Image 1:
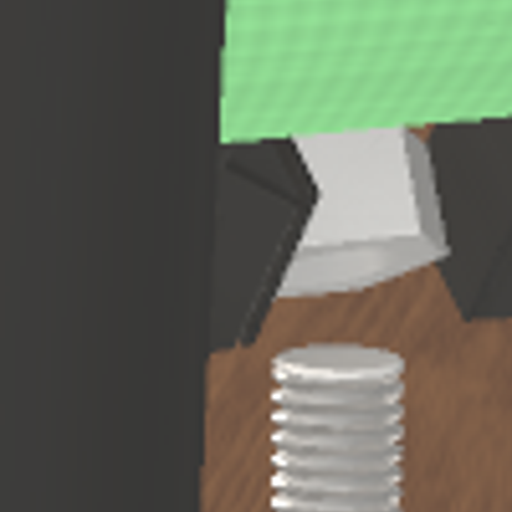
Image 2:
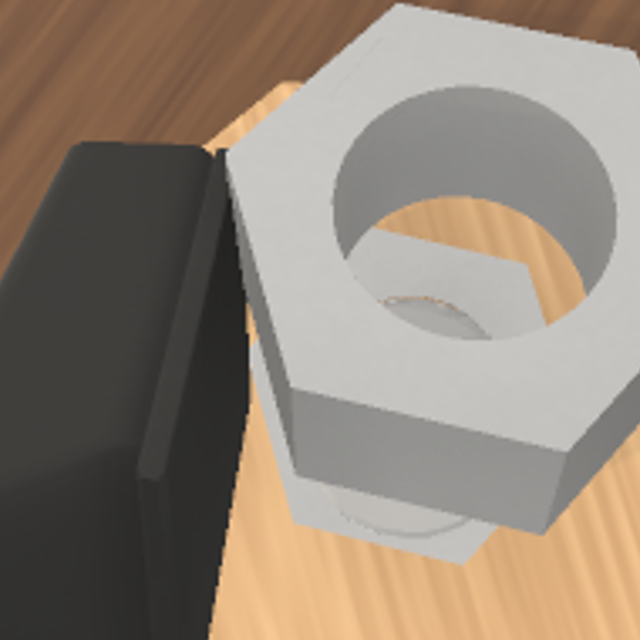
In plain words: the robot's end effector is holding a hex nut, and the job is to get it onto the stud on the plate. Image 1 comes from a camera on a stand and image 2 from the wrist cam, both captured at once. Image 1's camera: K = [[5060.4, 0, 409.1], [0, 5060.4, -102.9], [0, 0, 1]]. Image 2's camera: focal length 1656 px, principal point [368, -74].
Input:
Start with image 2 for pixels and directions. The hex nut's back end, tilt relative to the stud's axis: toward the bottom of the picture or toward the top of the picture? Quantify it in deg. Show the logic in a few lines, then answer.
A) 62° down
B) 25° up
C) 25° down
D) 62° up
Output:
Leading end at [460, 310]
10 mm back along its center line: [470, 236]
If it were straight, that would be at [465, 312]
The difference has a component of 76.1 px toward the top of the picture
At about 17.59 px/mm, that's 76.1 / 17.59 = 4.3 mm
Its back end leans asin(4.3 / 10) = 25° that way, so its leading end points toward the bottom of the picture
Answer: B

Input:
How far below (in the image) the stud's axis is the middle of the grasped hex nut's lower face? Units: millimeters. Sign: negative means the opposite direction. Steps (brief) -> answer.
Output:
Leading end at [460, 310], stud at [411, 419]
Gap along the axis ≈ 9.2 mm
Pushed straight on, it lands at [457, 308]
Its miss has a component of 111.2 px toward the top of the picture
Scale that way ≈ 15.11 px/mm
Offset = 111.2 / 15.11 = 7.4 mm
Answer: -7.4

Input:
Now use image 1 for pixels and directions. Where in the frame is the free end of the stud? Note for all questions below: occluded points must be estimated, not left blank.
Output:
[338, 357]

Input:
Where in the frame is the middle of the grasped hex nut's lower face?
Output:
[332, 268]

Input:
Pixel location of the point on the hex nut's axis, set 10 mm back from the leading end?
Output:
[317, 187]

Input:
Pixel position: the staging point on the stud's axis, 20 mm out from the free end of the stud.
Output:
[342, 190]

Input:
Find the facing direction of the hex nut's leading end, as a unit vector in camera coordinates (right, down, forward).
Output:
[0.18, 0.94, -0.29]

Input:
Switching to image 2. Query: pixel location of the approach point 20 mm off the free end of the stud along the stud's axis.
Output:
[411, 447]

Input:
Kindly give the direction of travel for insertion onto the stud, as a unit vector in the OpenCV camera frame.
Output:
[0.03, 0.21, 0.98]

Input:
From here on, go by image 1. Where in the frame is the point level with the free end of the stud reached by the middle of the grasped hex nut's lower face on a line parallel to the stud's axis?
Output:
[330, 344]

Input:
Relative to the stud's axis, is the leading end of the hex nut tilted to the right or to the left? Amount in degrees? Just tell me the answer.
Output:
Right, 11°

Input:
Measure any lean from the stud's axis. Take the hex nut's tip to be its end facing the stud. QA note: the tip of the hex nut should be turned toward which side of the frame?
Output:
Left
